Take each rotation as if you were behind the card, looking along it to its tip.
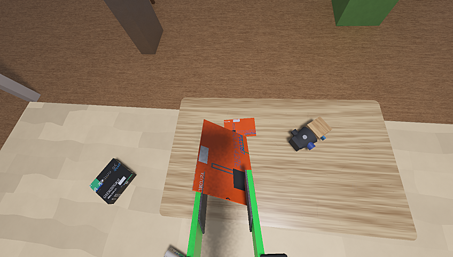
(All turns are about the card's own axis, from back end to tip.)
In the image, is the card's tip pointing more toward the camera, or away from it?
Away
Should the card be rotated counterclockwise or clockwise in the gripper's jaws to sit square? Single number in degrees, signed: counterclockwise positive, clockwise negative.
31.4
